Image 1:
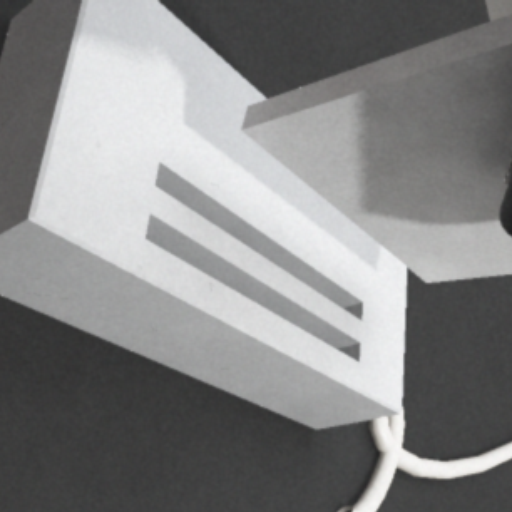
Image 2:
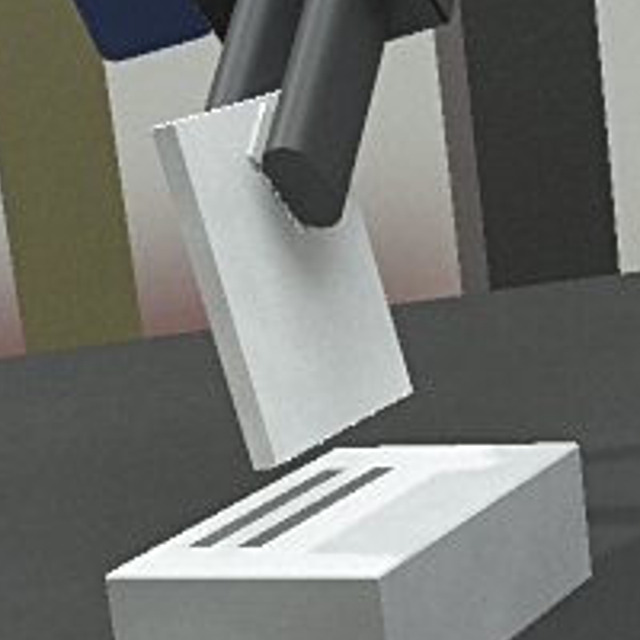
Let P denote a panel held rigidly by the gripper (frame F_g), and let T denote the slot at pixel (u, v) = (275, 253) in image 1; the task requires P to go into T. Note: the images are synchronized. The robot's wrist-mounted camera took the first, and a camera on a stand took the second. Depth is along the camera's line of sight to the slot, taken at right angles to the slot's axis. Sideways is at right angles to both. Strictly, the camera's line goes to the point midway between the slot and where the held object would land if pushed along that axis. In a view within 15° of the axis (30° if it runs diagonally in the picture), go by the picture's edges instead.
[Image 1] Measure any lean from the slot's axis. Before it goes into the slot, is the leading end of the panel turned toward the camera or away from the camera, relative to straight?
away
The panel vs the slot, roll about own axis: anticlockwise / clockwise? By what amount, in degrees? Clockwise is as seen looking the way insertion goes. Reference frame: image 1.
0°
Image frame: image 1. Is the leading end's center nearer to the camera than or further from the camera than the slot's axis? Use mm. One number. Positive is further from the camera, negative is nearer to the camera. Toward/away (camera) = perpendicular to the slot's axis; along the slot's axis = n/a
+9.2
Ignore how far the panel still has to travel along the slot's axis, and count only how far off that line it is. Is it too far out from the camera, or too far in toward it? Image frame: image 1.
Too far out from the camera, 9.2 mm.
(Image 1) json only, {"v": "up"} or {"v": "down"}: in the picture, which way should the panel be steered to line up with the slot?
{"v": "down"}
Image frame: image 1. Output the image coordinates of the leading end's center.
(350, 208)
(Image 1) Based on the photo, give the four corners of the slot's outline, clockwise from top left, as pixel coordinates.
(159, 161), (363, 302), (362, 321), (154, 185)
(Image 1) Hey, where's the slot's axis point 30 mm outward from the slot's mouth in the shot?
(381, 213)
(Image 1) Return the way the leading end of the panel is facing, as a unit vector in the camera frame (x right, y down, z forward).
[-0.79, -0.01, 0.61]
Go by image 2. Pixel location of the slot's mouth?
(320, 505)
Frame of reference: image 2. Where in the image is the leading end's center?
(337, 430)
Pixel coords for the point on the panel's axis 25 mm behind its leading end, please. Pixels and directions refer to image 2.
(303, 316)
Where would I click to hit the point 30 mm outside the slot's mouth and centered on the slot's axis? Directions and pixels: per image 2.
(303, 368)
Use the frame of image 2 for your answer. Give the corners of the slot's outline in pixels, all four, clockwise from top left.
(237, 546), (373, 467), (396, 467), (261, 546)
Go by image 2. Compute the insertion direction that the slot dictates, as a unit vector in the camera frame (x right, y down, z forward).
[0.12, 0.95, 0.29]
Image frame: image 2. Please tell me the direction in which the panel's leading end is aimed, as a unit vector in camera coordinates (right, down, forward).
[0.28, 0.94, 0.21]
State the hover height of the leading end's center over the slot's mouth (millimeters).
17.5
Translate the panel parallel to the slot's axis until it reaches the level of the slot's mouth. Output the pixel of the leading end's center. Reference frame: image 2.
(347, 510)
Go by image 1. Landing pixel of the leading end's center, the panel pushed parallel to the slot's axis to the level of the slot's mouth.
(292, 230)
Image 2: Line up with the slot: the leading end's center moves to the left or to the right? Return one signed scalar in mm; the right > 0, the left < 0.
-5.6
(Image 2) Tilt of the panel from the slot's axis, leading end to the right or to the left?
right
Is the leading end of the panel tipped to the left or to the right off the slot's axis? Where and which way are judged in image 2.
right
